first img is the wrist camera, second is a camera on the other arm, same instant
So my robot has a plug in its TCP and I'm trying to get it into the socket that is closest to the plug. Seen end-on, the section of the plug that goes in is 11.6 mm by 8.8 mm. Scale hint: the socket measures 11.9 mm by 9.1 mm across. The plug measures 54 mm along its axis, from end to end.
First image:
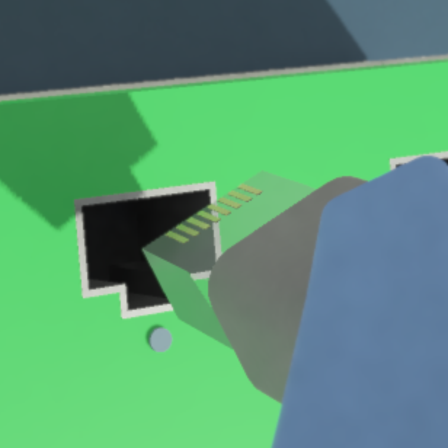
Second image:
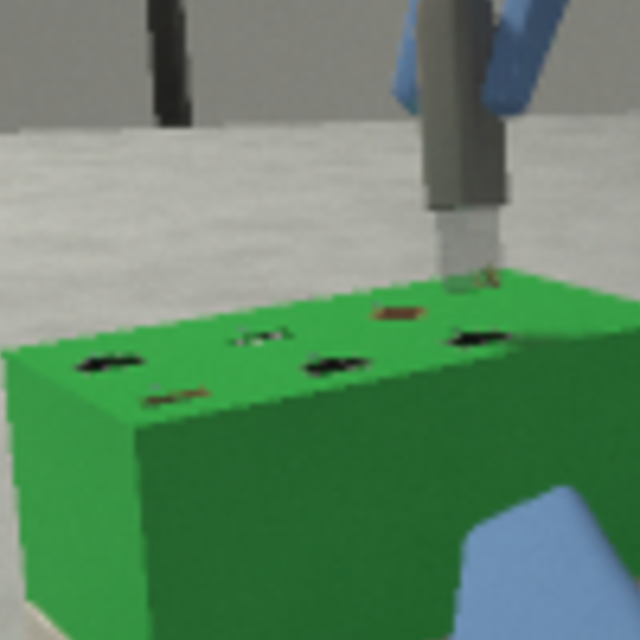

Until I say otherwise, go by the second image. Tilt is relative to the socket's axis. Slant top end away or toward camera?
toward
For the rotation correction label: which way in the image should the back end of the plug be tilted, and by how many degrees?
Right, 1.7°
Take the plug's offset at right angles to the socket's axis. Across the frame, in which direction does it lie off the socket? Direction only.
left
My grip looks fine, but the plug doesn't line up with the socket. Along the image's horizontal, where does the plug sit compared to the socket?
To the left of it.
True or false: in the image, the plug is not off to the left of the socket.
False
